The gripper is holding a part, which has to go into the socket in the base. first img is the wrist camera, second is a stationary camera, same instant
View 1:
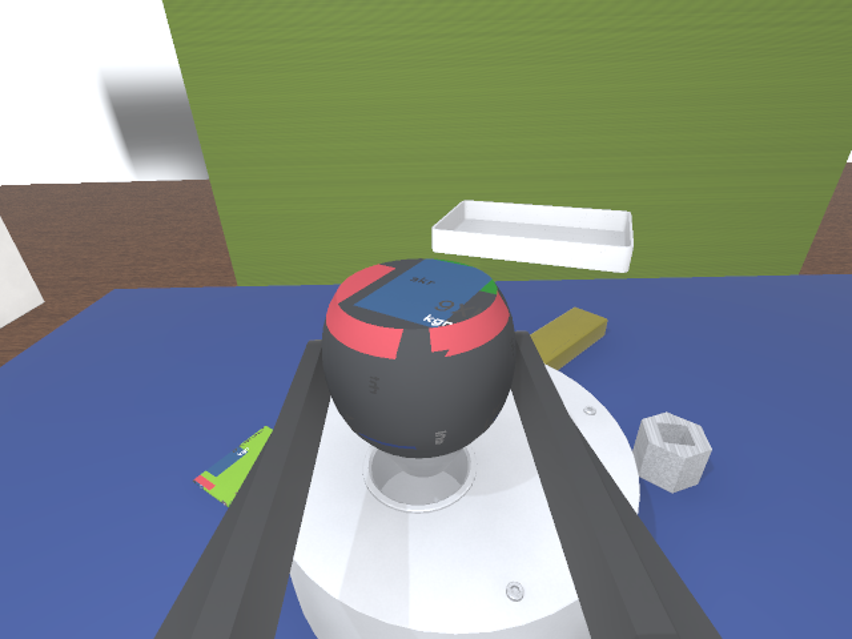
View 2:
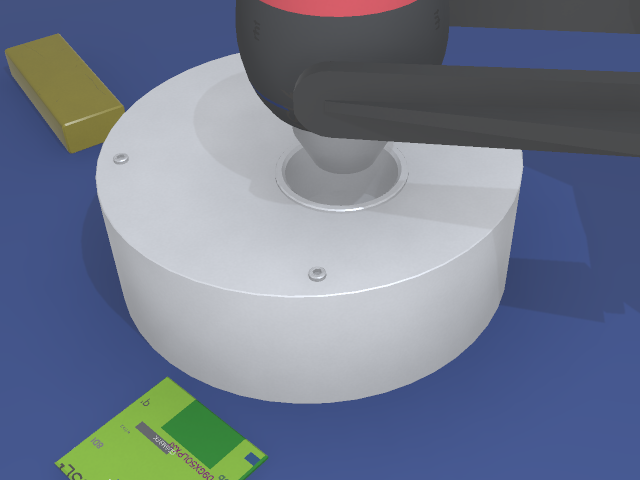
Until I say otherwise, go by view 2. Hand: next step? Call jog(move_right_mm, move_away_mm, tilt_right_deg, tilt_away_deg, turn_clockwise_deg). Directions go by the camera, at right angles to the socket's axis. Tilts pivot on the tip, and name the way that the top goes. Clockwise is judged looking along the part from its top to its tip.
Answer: jog(-1.0, -1.5, 0, 0, 0)
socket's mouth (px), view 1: (419, 461)
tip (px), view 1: (423, 454)
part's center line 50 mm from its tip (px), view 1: (418, 335)
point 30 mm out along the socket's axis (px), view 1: (416, 396)
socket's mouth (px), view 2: (341, 167)
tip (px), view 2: (344, 154)
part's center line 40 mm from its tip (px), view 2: (342, 36)
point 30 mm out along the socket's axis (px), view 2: (339, 83)
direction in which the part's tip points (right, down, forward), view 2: [0.03, 0.75, 0.66]
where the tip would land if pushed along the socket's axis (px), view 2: (344, 164)
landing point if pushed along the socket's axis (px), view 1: (424, 462)
